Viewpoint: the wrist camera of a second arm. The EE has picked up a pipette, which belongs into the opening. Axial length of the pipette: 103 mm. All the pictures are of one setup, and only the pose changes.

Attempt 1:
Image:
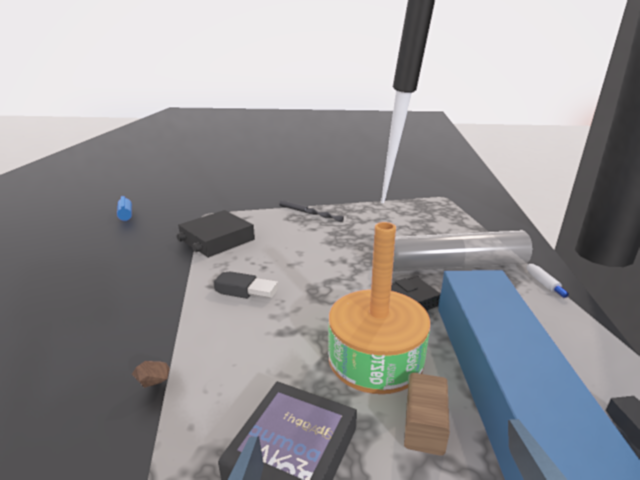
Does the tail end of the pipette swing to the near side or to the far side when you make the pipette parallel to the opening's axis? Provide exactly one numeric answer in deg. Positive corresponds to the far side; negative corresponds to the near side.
4
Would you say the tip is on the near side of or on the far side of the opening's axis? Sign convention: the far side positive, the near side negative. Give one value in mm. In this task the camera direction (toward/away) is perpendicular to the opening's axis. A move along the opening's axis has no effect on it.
0.7
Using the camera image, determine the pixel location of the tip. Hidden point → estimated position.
(382, 202)

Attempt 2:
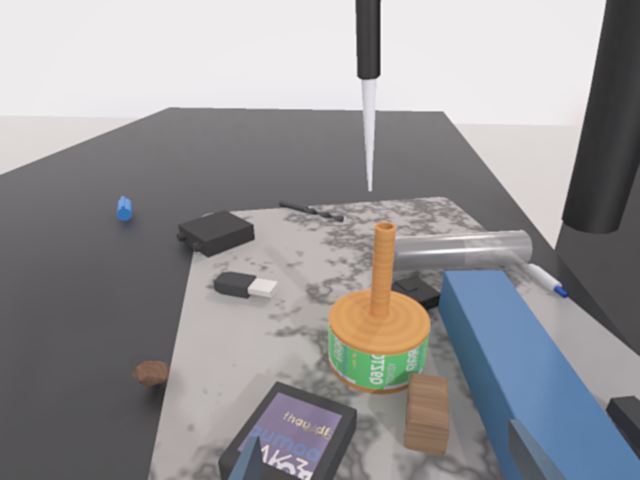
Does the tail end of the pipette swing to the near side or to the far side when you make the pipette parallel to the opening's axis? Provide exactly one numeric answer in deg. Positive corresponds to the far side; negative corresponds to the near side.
3
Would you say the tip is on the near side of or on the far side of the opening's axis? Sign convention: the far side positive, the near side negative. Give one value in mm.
6.7
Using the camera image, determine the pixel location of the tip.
(369, 190)

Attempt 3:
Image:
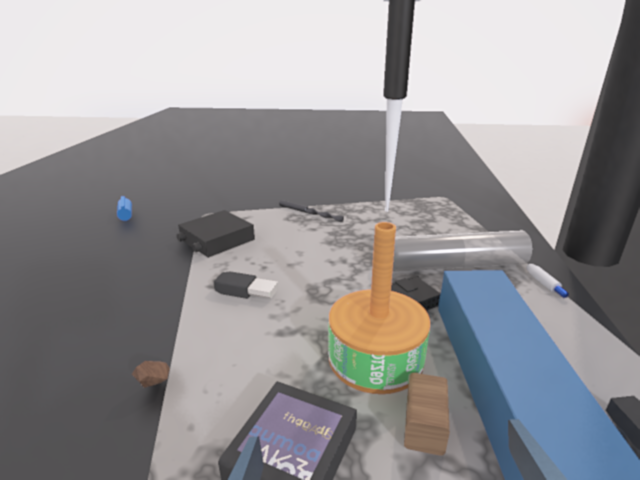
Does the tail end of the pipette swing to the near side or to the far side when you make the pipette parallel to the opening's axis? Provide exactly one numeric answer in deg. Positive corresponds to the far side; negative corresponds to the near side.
0
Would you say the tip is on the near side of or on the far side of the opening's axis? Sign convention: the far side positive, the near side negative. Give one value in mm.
0.0
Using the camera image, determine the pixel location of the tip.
(386, 210)

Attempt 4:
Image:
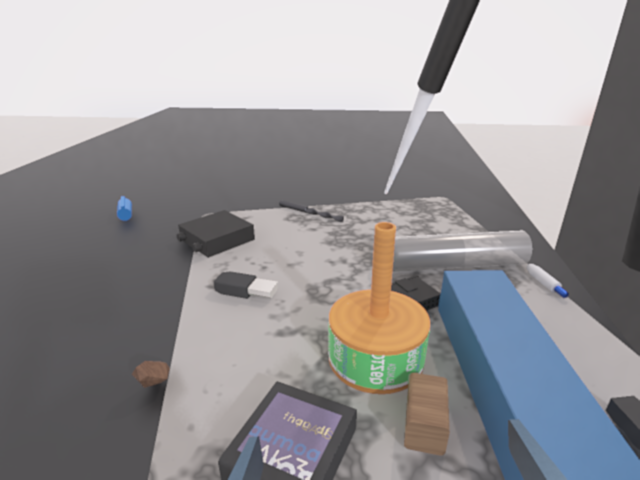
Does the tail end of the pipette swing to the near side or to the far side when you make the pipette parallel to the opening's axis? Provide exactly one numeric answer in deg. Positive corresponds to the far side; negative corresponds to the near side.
12
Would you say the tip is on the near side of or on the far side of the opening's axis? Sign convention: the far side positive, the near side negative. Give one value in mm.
3.5
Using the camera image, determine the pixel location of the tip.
(385, 193)

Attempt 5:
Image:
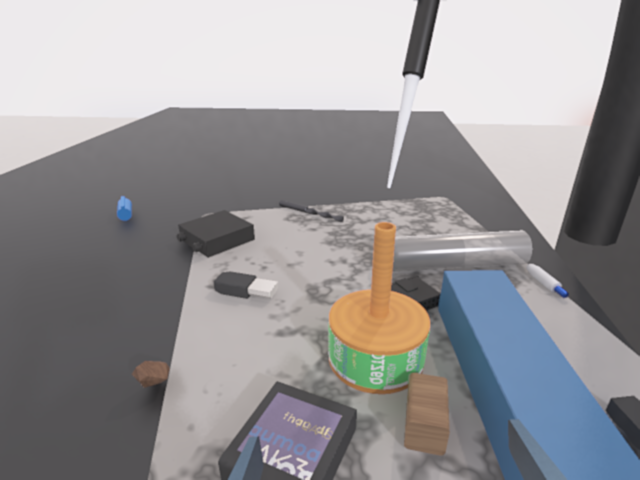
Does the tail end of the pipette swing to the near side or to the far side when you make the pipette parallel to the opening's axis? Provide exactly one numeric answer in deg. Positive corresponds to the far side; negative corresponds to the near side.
-26
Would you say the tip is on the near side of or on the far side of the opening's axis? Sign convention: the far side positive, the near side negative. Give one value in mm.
-0.3
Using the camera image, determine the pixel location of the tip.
(388, 187)

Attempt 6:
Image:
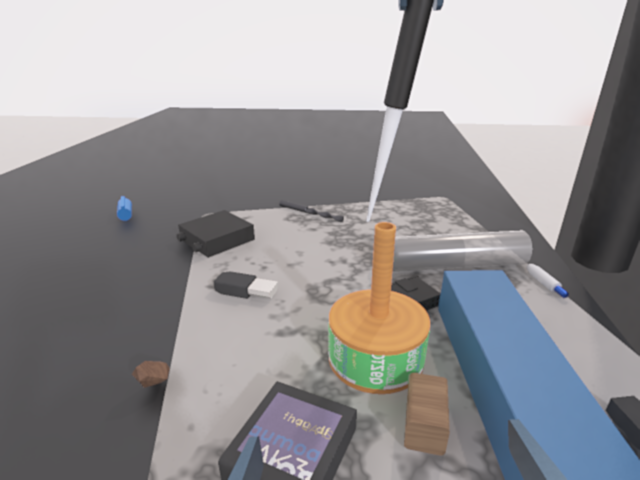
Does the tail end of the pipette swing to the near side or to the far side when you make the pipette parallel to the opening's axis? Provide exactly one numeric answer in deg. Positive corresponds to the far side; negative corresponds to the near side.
-3
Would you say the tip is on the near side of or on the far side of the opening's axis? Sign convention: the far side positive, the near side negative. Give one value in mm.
-9.3
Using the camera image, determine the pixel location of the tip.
(367, 221)

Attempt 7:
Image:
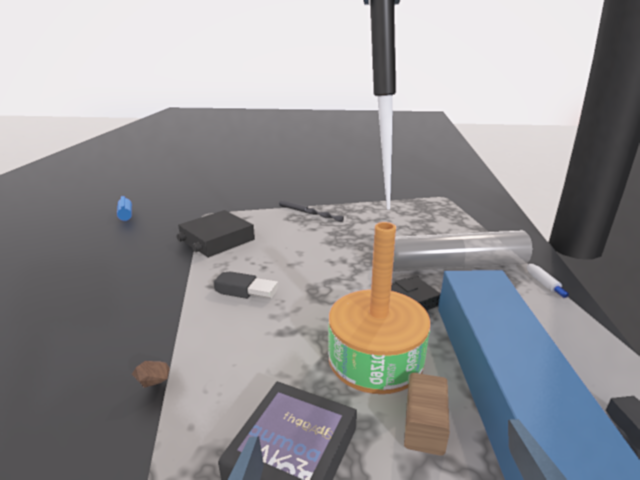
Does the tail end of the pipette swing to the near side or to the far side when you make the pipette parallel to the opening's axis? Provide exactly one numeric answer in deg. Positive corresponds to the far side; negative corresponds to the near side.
-8
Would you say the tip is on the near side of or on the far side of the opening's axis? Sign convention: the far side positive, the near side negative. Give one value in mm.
1.4
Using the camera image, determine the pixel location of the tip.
(388, 209)
